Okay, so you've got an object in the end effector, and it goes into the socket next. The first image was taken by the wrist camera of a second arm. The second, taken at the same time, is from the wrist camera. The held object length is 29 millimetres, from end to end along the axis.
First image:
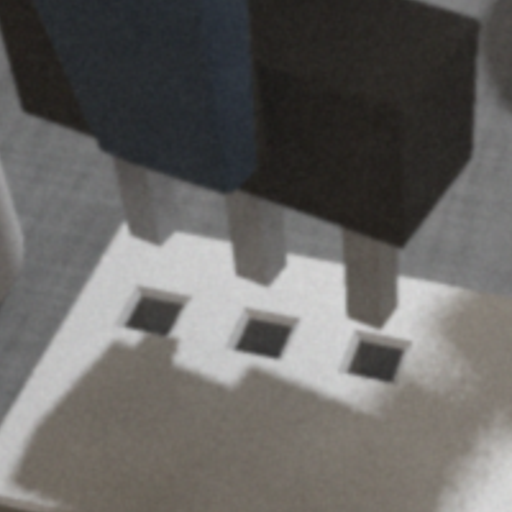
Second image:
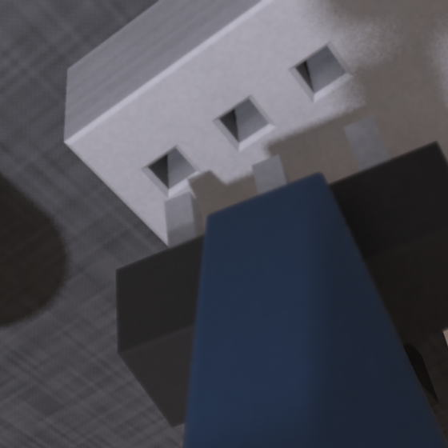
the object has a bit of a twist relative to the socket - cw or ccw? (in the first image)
cw
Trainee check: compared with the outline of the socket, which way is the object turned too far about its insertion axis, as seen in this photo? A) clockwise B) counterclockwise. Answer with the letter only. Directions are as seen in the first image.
A
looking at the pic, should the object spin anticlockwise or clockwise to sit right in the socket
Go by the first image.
anticlockwise
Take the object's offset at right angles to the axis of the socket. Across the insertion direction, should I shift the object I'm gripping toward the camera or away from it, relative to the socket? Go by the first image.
I should shift it away from the camera.
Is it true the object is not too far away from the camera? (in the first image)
Yes
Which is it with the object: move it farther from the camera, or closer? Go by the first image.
Move it farther from the camera, 2 mm.
